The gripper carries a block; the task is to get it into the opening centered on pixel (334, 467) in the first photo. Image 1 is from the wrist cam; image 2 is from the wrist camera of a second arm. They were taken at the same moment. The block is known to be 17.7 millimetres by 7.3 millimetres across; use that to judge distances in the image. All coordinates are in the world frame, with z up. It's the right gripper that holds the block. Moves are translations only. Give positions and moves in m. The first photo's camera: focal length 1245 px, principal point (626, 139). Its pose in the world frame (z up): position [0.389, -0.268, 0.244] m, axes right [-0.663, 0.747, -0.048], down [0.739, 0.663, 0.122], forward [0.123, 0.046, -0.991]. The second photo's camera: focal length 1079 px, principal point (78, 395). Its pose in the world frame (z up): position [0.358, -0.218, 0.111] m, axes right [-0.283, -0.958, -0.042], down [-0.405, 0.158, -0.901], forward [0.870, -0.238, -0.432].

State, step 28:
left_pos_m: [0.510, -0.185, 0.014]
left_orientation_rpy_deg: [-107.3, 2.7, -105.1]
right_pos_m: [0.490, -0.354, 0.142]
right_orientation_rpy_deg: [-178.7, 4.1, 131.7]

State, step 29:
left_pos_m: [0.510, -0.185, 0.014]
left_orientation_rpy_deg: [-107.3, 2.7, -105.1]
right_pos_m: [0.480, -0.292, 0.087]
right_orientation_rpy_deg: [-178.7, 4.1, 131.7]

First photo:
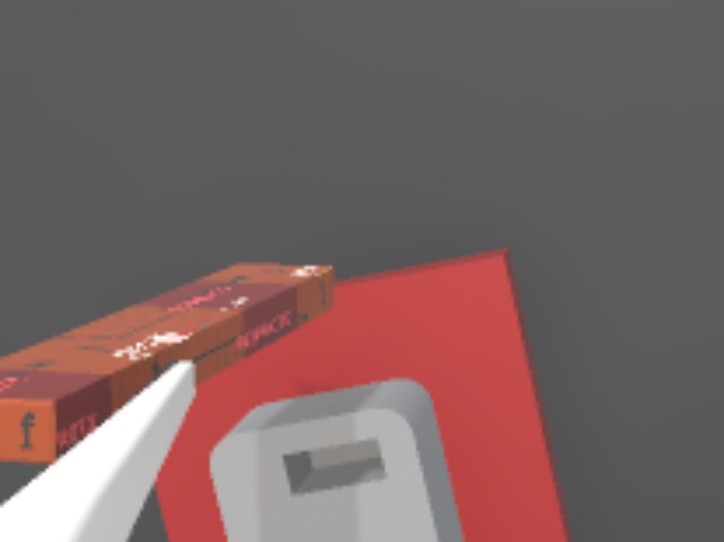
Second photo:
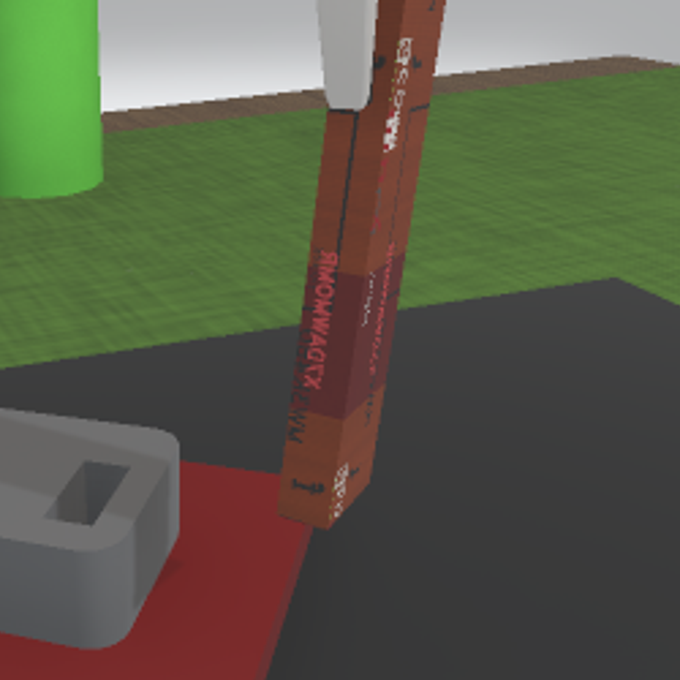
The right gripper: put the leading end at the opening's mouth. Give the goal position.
[0.503, -0.264, 0.082]

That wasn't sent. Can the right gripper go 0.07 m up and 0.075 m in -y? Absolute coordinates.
[0.480, -0.367, 0.157]
